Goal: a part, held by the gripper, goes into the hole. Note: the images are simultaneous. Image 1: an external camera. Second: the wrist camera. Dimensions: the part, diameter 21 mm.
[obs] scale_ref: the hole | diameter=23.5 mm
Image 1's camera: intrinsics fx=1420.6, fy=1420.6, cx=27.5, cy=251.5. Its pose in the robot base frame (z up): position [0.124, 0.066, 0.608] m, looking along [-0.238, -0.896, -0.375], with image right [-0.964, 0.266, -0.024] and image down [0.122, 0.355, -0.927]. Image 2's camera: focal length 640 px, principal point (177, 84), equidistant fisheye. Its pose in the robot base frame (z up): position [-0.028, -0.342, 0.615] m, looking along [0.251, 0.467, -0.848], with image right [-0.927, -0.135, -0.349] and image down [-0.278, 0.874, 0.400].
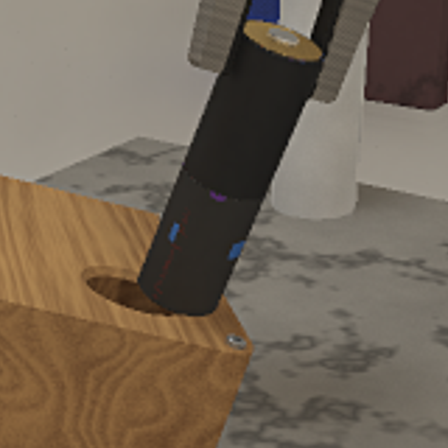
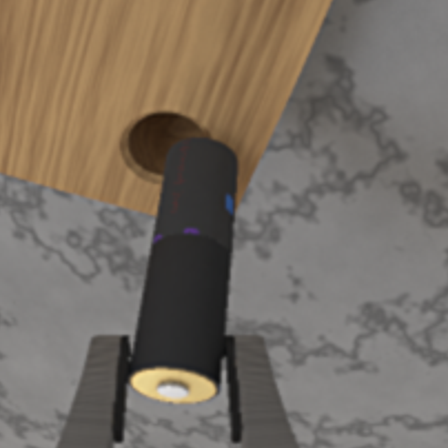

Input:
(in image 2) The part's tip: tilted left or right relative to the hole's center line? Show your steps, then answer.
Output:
Tip at (202, 162)
50 mm back along its center line: (183, 312)
If it were straight, that would be at (196, 293)
The difference has a component of 11.1 px left
At about 4.26 px/mm, that's 11.1 / 4.26 = 2.6 mm
Its rear end leans asin(2.6 / 50) = 3° that way, so its tip points right
So: right
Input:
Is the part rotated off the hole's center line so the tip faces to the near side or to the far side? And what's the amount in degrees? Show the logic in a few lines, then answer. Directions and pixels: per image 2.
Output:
If it were straight, the part would be seen about 38° from end-on
It's seen about 47° from end-on
Its rear end leans 47 - 38 = 9° to the far side, so its tip points to the near side
So: 9° to the near side
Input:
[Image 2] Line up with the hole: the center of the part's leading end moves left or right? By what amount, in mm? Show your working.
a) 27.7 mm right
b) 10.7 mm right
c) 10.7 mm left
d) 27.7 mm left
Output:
Tip at (202, 162), hole at (166, 149)
Gap along the axis ≈ 1.8 mm
Pushed straight in, it lands at (202, 158)
Its miss has a component of 36.6 px right
Scale that way ≈ 3.43 px/mm
Offset = 36.6 / 3.43 = 10.7 mm
So: c
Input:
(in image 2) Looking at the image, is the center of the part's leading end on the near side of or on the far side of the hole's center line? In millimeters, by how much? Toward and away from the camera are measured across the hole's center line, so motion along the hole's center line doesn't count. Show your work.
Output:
Image 2: tip at (202, 162), hole at (166, 149)
Image 1: tip at (177, 292), hole at (134, 289)
Let g be the gap along the axis, d the offset away from image 2's camera, and s the offset to the right in image 2
s ≈ 10.7 mm
In image 2 it looks 2.4 mm out along the axis: 0.6 g + 0.8 d - 0.04 s = 2.4
In image 1 it looks 2.8 mm out along the axis: 0.94 g - 0.29 d + 0.17 s = 2.8
Solving: g = 1.7 mm, d = 2.2 mm
So: 2.2 mm to the far side
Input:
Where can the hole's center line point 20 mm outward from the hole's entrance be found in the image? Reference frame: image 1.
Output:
(159, 216)
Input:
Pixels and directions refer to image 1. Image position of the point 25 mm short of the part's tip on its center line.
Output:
(212, 208)
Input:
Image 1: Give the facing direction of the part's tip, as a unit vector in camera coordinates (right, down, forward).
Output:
[-0.29, 0.83, 0.49]
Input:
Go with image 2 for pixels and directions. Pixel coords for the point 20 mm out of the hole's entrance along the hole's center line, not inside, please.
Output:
(161, 193)
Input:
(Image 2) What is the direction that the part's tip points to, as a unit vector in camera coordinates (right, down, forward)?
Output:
[0.12, -0.64, 0.76]
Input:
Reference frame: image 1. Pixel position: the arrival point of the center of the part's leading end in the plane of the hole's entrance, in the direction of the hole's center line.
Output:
(174, 299)
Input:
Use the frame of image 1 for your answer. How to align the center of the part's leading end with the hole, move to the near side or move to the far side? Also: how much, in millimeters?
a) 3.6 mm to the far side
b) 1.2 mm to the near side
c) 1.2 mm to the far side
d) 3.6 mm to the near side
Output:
d
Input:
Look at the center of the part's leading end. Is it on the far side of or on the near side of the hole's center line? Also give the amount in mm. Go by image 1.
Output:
3.6 mm to the far side
